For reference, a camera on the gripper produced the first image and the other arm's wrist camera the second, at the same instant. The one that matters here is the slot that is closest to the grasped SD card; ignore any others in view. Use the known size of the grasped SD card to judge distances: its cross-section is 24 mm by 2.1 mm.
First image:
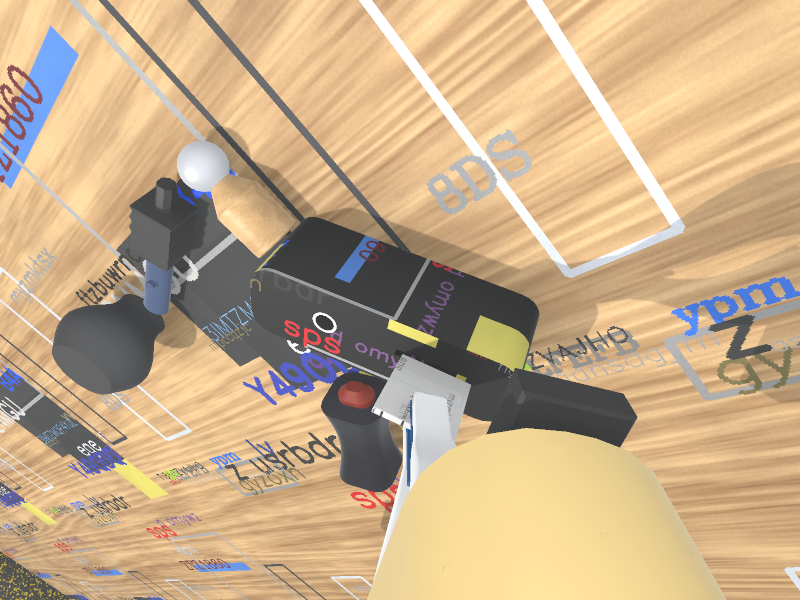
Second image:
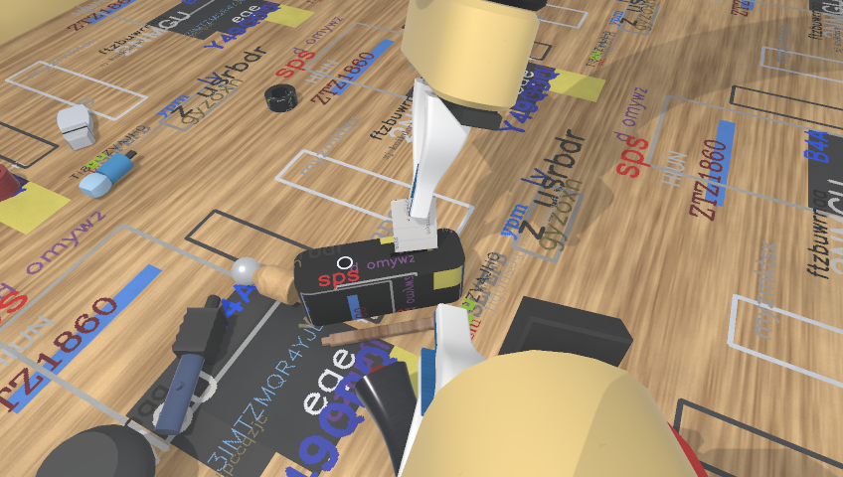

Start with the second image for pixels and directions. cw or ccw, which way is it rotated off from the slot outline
cw
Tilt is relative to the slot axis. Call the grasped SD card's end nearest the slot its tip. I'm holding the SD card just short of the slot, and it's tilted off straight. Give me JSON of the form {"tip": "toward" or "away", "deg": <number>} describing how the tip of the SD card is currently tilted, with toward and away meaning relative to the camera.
{"tip": "toward", "deg": 19.4}
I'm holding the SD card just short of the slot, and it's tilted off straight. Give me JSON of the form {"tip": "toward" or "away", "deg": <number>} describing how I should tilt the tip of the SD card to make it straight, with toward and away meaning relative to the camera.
{"tip": "away", "deg": 19.4}
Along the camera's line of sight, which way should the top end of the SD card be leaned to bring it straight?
Toward the camera
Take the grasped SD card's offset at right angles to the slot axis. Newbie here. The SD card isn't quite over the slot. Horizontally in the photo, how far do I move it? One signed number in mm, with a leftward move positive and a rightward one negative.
+2.4 mm
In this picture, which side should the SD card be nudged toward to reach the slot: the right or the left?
It should be nudged toward the left.
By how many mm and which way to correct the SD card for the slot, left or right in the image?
2.4 mm left
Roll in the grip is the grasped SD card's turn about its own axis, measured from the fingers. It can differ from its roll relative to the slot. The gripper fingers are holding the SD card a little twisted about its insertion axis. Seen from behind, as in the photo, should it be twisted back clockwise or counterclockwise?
Counterclockwise
